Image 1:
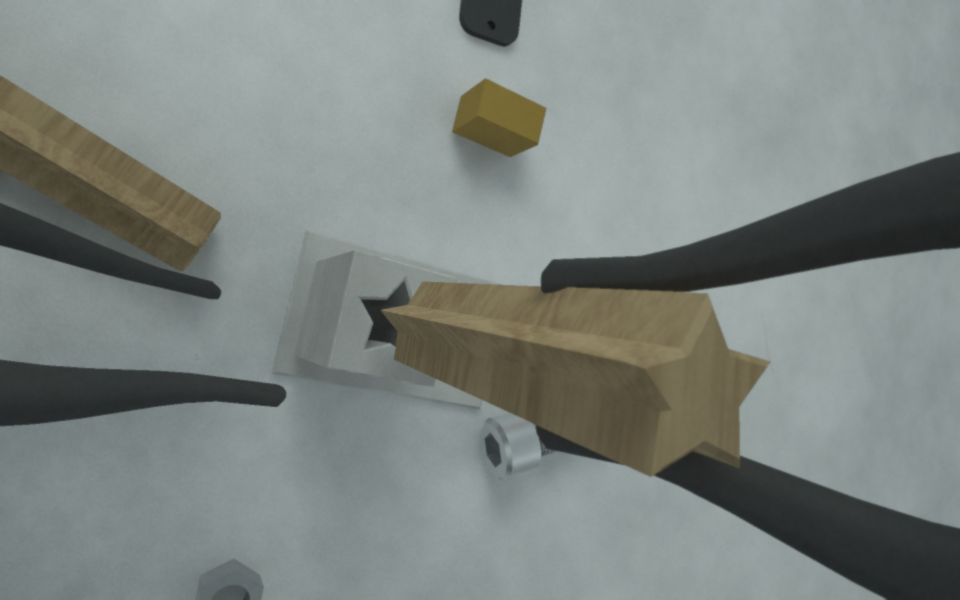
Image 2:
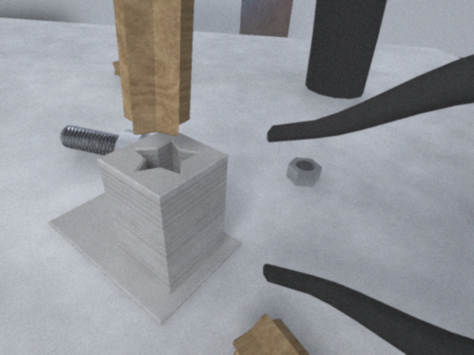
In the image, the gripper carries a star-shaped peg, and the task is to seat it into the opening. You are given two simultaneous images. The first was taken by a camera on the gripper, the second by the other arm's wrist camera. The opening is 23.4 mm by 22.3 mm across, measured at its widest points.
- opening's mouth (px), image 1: [396, 320]
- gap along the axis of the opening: 11.6 mm
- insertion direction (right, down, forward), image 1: [-0.45, 0.01, 0.89]
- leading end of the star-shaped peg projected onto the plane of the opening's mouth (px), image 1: [404, 323]
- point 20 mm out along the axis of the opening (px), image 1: [421, 322]
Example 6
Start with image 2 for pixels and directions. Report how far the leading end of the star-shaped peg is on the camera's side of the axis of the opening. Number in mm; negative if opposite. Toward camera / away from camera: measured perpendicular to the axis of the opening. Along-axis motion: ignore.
-2.2
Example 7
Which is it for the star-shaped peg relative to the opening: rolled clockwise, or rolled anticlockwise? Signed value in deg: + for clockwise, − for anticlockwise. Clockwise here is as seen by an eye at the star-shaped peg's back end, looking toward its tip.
-11
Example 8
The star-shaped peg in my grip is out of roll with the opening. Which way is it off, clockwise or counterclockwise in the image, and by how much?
Counterclockwise, by 11°.
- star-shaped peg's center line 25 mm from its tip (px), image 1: [452, 332]
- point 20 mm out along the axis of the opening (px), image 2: [160, 104]
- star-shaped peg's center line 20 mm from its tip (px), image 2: [155, 65]
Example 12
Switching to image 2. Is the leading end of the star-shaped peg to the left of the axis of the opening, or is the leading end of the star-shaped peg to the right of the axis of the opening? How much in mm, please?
1.5 mm left
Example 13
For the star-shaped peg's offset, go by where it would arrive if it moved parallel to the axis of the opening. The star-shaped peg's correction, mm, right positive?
1.5 mm
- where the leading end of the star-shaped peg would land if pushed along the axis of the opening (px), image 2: [160, 153]
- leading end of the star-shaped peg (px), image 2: [157, 124]
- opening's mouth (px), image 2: [164, 156]
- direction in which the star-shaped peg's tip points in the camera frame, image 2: [-0.13, 0.82, 0.56]
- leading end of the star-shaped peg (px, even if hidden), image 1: [418, 324]
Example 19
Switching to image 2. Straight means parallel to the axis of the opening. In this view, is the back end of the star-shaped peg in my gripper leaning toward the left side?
No
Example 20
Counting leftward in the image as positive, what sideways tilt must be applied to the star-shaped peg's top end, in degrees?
4°
